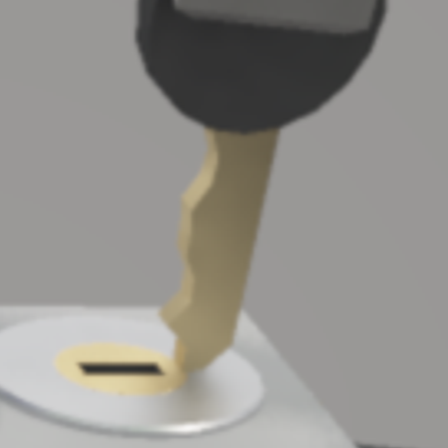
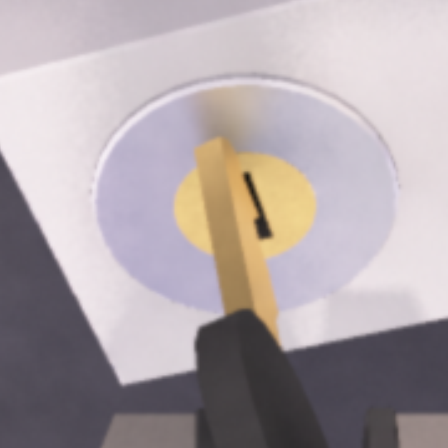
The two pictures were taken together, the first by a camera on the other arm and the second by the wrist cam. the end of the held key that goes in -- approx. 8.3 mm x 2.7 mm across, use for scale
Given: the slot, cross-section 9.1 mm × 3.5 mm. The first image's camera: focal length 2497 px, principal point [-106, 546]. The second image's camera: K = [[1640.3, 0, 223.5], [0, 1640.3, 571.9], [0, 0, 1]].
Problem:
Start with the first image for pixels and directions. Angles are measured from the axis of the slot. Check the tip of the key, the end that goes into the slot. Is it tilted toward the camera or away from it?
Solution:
Away from it

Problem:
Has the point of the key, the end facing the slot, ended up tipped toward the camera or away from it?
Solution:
Away from it

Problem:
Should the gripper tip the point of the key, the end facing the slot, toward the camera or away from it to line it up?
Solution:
Toward the camera

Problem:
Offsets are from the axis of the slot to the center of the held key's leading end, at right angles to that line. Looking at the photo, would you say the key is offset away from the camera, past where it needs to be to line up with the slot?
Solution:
Yes

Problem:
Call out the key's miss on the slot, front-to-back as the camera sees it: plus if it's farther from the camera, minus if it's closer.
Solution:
+2.7 mm

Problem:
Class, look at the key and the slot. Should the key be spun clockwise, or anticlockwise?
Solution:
clockwise

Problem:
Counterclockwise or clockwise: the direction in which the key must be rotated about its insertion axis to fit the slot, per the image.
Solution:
clockwise

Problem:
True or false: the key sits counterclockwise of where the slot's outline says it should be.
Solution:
True.

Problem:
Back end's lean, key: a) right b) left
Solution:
a

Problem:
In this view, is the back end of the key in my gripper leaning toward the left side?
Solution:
No

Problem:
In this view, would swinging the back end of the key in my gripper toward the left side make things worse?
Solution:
No

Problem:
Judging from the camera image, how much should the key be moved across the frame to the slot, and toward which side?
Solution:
7.0 mm toward the left

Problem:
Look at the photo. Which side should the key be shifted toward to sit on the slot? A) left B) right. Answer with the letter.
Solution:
A
